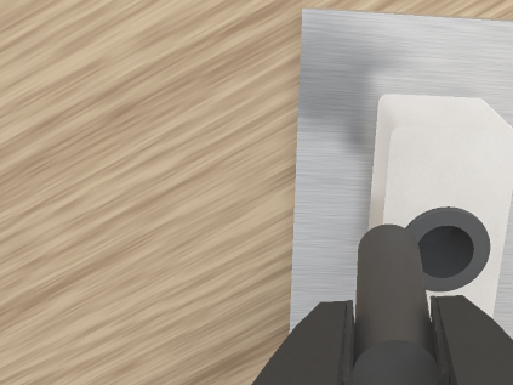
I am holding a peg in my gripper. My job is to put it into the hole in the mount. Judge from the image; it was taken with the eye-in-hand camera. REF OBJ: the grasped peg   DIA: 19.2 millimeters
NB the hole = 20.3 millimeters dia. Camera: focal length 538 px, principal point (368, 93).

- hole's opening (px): (444, 252)
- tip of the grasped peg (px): (388, 251)
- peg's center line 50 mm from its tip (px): (395, 375)
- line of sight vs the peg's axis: 32.0 deg
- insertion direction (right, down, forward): [-0.09, -0.27, 0.96]
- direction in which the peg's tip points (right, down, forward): [0.00, -0.27, 0.96]
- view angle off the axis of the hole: 34.6 deg
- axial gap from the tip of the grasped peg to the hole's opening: 11.8 mm
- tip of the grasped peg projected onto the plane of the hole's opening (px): (384, 232)
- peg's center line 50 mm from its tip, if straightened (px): (416, 375)
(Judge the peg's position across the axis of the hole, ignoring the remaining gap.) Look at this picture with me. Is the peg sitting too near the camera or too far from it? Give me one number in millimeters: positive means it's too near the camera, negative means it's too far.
+14.4 mm
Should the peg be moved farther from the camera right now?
Yes
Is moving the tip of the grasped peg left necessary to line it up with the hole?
no
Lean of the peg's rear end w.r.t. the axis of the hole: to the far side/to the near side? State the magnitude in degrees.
near side, 1.7 deg
